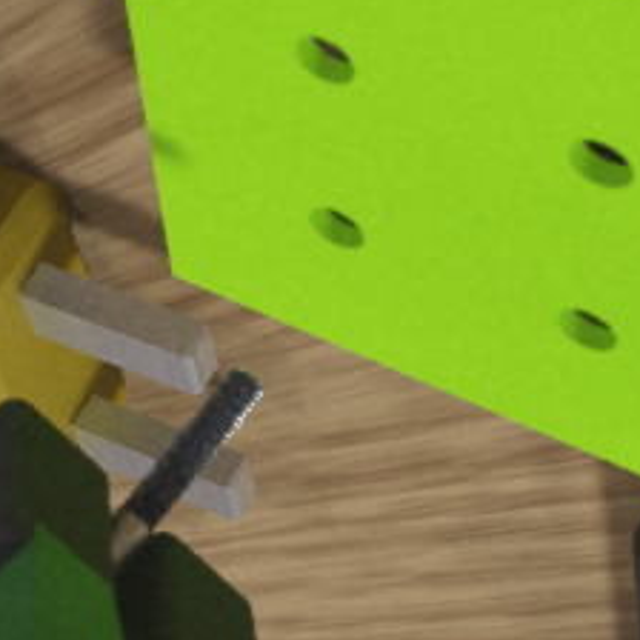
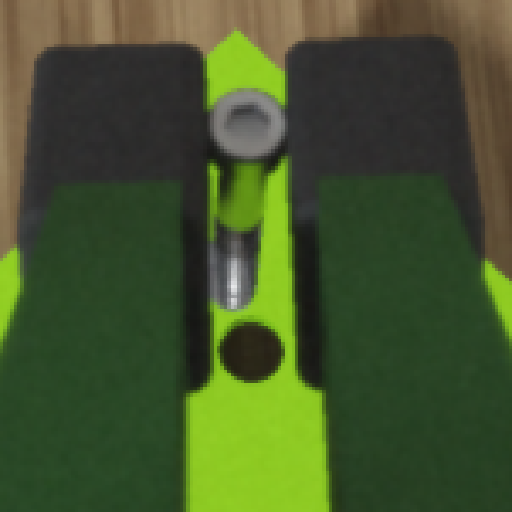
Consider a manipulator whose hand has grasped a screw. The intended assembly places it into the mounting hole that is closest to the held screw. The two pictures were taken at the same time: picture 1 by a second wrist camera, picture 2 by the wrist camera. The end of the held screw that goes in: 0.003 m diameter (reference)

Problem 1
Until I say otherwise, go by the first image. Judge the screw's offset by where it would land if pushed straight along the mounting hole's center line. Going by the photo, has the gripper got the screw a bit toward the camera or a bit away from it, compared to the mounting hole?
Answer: A bit away from the camera, 1 mm.
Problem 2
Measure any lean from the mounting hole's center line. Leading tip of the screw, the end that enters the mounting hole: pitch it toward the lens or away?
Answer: Away
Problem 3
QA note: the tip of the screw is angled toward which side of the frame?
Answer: Right
